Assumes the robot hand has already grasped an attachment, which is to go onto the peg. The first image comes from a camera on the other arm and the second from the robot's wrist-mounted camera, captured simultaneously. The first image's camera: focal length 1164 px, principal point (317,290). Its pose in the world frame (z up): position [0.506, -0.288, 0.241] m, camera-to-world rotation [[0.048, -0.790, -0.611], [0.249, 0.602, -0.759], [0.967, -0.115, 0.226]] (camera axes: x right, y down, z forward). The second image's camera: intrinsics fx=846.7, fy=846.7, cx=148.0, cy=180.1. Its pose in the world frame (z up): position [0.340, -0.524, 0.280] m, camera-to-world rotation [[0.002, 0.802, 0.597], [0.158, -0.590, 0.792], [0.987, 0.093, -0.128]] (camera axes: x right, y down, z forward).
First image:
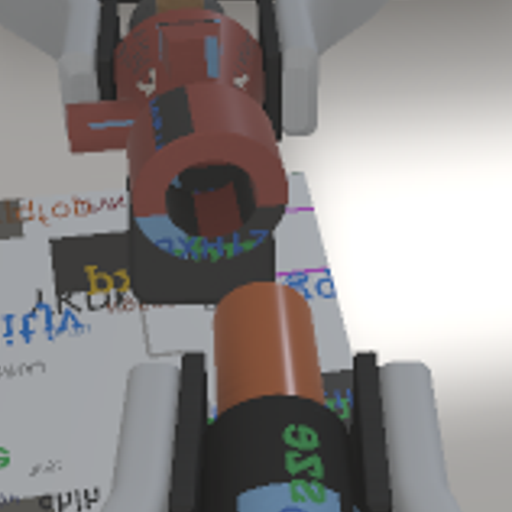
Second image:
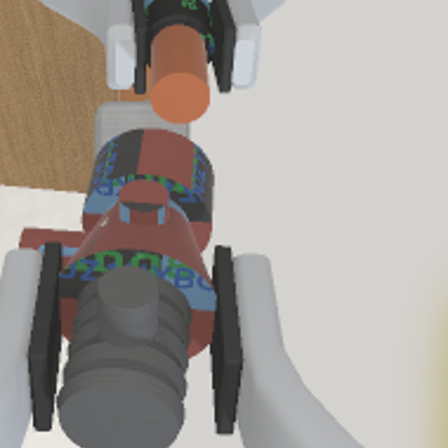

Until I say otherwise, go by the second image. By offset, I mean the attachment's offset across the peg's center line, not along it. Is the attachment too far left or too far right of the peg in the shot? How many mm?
Left, 5.1 mm

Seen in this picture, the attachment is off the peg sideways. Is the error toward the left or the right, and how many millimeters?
Toward the left, 5.1 mm

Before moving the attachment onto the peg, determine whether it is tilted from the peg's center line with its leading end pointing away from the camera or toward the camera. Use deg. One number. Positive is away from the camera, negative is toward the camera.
-1

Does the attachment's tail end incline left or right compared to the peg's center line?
Left

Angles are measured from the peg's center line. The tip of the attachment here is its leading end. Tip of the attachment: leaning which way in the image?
Right
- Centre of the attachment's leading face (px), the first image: (211,199)
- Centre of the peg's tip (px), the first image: (262,321)
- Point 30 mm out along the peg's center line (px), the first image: (248,178)
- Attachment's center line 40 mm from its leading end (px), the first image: (182,51)
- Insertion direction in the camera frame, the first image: [0.10, 0.61, -0.78]
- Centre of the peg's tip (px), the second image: (180,98)
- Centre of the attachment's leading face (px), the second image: (153,177)
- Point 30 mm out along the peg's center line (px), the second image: (184,196)
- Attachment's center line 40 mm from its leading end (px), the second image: (126,367)
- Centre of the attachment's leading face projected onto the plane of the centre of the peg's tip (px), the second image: (153,101)
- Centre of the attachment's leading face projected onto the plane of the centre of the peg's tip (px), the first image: (217,318)

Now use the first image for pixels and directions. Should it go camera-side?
No.
